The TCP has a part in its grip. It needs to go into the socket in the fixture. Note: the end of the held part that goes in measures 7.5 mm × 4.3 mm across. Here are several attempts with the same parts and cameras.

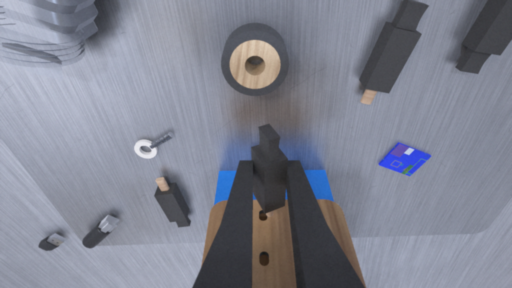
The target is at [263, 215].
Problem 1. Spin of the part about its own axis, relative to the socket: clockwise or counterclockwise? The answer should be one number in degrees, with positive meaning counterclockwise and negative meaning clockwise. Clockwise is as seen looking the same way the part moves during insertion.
24

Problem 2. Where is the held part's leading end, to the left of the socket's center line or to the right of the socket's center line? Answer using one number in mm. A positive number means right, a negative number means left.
3.4

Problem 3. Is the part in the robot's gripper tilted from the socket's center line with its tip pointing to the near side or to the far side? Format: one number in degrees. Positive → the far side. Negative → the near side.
1
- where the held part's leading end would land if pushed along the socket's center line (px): [268, 219]

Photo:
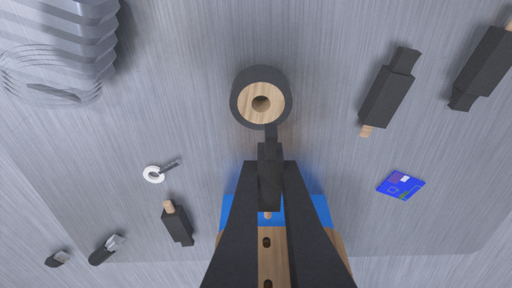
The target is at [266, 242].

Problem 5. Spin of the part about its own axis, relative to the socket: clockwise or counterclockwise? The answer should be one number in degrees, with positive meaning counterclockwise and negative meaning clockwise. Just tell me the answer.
0

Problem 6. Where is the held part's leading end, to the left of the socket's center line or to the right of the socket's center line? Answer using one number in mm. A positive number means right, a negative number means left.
0.0

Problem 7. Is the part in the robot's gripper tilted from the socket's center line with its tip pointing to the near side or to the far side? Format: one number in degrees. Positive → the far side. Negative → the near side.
0
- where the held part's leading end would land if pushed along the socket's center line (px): [266, 242]

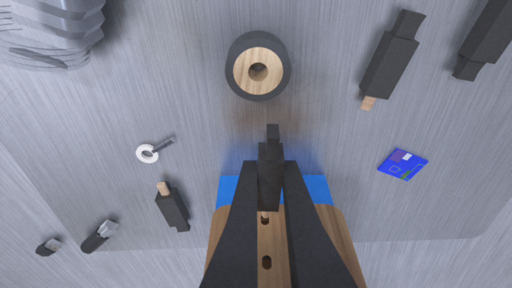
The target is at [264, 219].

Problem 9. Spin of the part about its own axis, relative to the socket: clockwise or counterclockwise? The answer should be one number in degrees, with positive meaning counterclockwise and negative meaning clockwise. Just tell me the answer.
-1

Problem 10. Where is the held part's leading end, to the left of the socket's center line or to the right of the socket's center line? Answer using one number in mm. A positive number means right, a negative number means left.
0.3

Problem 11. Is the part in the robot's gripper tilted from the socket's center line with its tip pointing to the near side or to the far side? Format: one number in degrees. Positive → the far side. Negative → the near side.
1
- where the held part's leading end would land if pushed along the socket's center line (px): [265, 223]

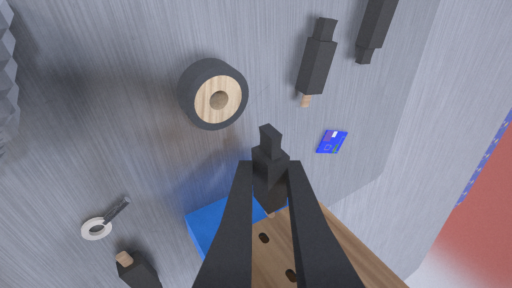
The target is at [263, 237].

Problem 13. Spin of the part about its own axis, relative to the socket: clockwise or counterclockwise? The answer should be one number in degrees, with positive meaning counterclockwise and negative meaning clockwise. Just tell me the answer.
-1

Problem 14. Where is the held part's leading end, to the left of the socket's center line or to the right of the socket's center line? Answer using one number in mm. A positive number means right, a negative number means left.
3.2

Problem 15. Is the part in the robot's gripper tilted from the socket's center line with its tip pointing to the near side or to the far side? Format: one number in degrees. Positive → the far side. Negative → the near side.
1
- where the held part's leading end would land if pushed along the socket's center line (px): [269, 233]

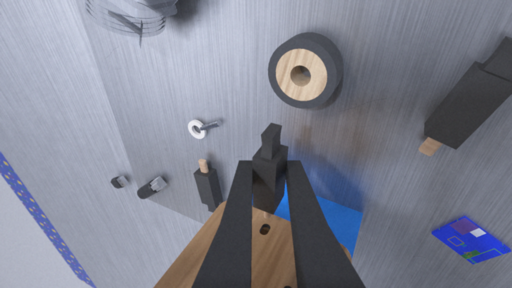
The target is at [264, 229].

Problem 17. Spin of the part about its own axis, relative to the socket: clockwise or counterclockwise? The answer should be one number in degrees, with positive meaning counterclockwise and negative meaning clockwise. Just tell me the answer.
0

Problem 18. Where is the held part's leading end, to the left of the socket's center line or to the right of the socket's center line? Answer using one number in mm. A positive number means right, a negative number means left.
1.0

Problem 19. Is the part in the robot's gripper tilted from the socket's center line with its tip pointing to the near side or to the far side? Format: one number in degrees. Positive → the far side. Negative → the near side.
1
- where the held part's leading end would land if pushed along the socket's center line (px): [267, 221]

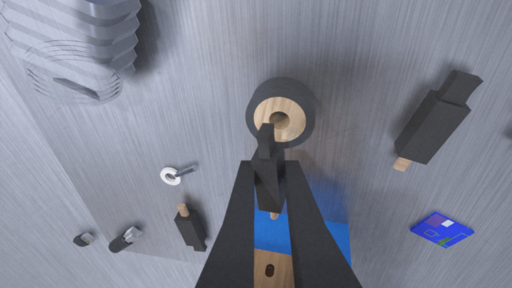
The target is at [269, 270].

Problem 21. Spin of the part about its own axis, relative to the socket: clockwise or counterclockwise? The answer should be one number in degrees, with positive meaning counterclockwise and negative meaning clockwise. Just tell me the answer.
-6

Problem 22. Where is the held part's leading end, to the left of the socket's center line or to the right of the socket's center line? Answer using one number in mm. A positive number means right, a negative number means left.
1.0

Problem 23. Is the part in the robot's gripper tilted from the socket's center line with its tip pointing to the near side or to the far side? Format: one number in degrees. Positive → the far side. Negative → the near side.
-1
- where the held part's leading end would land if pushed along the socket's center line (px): [273, 242]
